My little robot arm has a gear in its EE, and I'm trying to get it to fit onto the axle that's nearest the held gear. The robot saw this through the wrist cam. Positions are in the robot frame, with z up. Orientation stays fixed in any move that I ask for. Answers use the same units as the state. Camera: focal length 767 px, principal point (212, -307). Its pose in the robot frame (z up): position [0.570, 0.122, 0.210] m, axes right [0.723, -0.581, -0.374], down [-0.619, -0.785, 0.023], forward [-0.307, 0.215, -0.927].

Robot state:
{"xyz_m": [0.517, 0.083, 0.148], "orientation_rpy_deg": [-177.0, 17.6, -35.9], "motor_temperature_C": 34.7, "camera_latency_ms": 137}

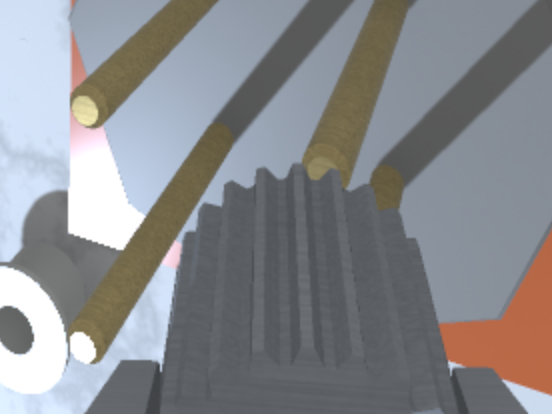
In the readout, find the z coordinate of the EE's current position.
0.148 m
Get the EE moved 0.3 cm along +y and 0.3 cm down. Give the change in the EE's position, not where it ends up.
[0.000, 0.003, -0.003]
